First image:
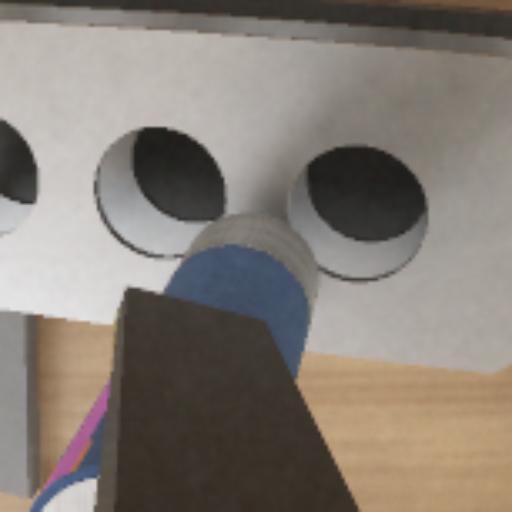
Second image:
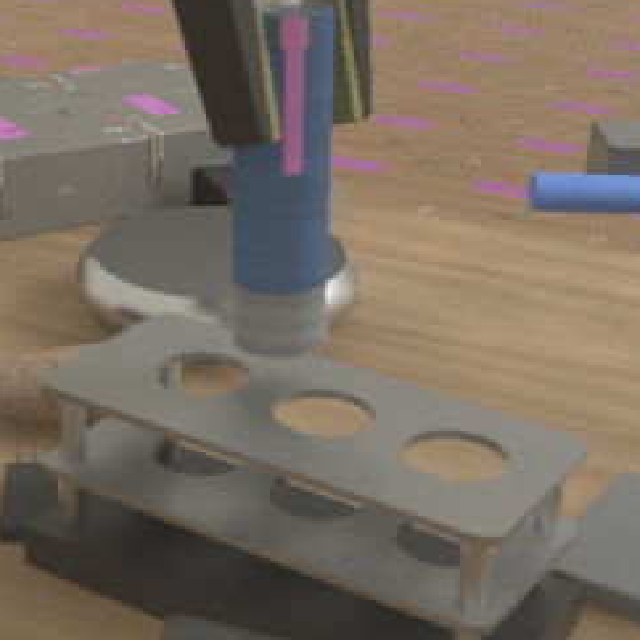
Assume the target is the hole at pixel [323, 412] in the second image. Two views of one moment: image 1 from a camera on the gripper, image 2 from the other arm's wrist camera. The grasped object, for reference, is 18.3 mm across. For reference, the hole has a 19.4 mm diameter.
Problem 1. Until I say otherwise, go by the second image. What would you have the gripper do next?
Tilt the grasped object's tail end 2° right and 2° to the near side, pivoting on its tip. Shift the grasped object 9 mm right and 14 mm to the near side. Then slide it straight in.
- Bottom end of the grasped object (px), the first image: (251, 277)
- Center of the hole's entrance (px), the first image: (159, 194)
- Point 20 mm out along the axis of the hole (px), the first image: (114, 237)
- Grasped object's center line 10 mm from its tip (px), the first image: (239, 305)
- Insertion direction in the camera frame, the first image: [0.29, -0.27, 0.92]
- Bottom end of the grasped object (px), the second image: (279, 341)
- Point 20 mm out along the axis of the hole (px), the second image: (330, 315)
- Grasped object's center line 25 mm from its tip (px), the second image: (280, 219)
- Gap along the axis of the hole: 8 mm
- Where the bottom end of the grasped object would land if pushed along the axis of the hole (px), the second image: (277, 376)
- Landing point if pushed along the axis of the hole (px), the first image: (262, 258)
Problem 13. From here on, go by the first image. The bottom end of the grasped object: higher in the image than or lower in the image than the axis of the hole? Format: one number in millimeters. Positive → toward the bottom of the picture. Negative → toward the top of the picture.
+8
